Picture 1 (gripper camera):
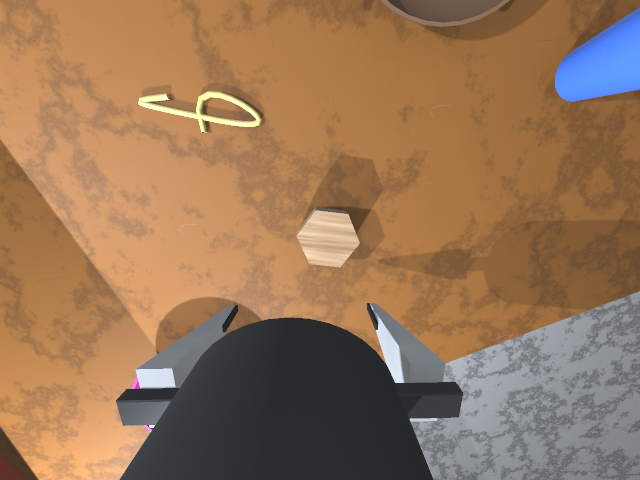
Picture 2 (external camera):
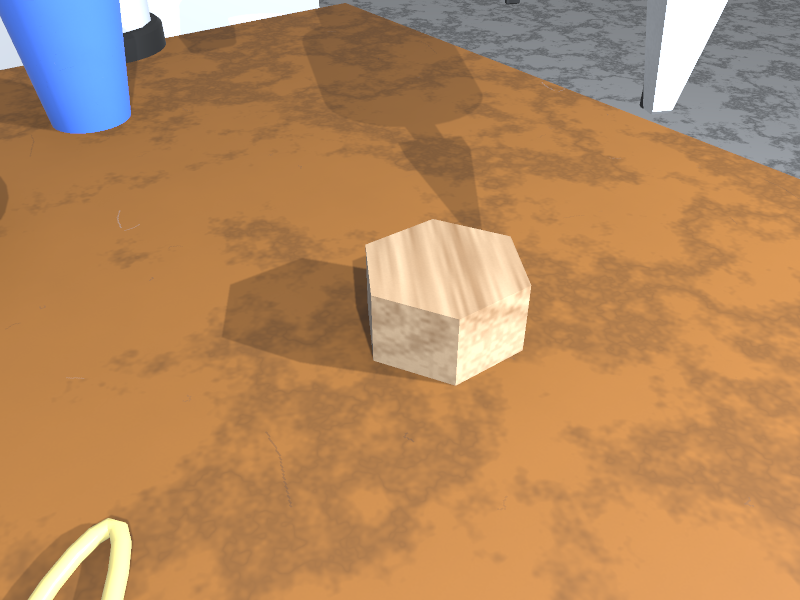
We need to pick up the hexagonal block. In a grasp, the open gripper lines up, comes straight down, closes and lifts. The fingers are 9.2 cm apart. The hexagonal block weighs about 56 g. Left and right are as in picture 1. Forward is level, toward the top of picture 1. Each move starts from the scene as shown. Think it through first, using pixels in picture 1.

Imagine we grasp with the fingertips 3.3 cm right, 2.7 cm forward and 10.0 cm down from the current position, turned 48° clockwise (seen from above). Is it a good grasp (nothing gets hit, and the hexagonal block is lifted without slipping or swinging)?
Open fingertips: (308, 207) and (363, 265)
Their height above the table: 1.8 cm
Way in: clear.
The fingers overlap it by 1.3 cm from their tips.
Width at the pads: 5.8 cm
Once gripped, the pads press on it about 5° from head-on.
Weight: about 56 g
Center of mass: (327, 236), 0.7 cm horizontally from the middle of where it's gripped
The pads can hold that.
Answer: Yes.

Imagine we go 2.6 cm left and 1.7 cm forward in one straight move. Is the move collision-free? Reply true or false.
Path of the gripper's tip: (302, 306) to (265, 285)
Height above the table: 11.8 cm to 11.8 cm
Nothing is in the way.
Answer: true

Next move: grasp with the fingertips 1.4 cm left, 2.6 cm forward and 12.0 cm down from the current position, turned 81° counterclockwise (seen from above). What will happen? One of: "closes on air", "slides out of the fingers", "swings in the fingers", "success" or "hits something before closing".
Open fingertips: (291, 269) and (300, 195)
Their height above the table: -0.2 cm
Way in: a finger hits the table at (299, 194).
Answer: hits something before closing

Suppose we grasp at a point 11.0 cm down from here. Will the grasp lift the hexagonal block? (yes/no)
Open fingertips: (268, 258) and (346, 257)
Their height above the table: 0.8 cm
Way in: clear.
The fingers overlap it by 2.3 cm from their tips.
They meet a corner or a slope.
That's too steep for friction to hold.
Answer: no

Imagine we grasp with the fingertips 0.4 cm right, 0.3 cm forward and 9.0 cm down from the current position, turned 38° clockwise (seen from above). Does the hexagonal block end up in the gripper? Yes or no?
Open fingertips: (276, 235) and (343, 284)
Their height above the table: 2.8 cm
Way in: clear.
The fingers overlap it by 0.3 cm from their tips.
They meet a corner or a slope.
That's too steep for friction to hold.
Answer: No
